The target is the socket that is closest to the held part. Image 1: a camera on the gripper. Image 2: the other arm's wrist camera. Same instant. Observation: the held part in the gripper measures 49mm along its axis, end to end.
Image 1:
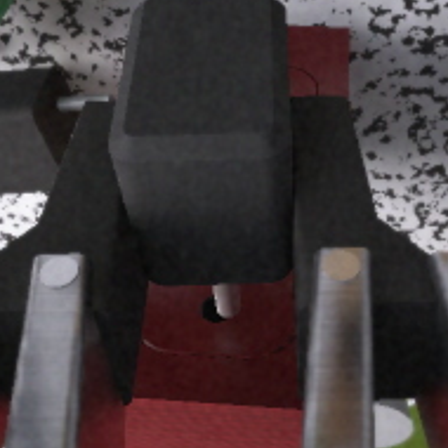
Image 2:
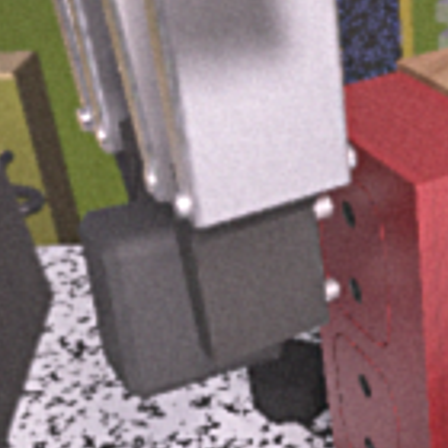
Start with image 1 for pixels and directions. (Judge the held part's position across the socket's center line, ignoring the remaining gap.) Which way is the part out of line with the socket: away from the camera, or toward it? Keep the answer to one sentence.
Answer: It is out of line toward the camera.
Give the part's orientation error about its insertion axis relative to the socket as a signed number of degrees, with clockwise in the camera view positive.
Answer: -5.9°
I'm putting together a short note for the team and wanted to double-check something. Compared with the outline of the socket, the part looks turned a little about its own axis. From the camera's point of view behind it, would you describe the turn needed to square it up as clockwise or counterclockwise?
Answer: Clockwise
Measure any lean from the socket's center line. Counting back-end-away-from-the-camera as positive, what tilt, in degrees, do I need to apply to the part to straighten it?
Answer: 3.7 degrees
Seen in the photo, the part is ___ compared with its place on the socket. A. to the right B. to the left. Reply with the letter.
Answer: A
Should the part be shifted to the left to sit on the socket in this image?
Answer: Yes
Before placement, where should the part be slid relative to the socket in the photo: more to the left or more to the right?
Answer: It should be slid more to the left.
